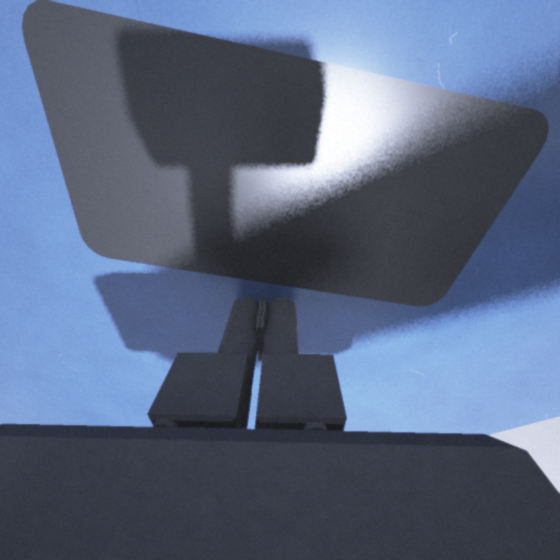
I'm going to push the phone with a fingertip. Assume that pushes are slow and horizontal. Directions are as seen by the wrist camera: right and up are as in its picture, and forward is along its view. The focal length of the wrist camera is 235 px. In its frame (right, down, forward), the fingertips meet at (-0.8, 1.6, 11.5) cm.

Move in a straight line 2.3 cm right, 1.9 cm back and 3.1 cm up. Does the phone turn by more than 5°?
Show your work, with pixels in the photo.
The push goes from (264, 313) to (318, 245).
In the photo, it goes mostly up.
The center of mass is at (285, 194).
The push's line passes right of the center of mass.
Pushing up, right of the center of mass, turns it counterclockwise.
Answer: Yes.

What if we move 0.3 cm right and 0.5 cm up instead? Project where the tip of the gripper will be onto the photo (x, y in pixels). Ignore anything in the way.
(271, 303)
